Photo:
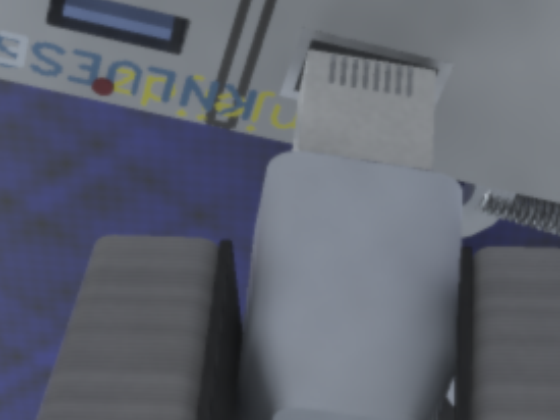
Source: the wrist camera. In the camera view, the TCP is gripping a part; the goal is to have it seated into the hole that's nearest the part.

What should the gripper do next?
Turn the part 5 degrees clockwise, as seen from its tail end. Then slide it straight in.
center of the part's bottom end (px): (366, 83)
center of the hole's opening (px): (365, 79)
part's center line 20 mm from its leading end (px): (353, 254)
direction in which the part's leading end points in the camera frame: [0.03, -0.78, 0.62]
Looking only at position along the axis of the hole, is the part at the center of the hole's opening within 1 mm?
yes
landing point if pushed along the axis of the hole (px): (366, 80)
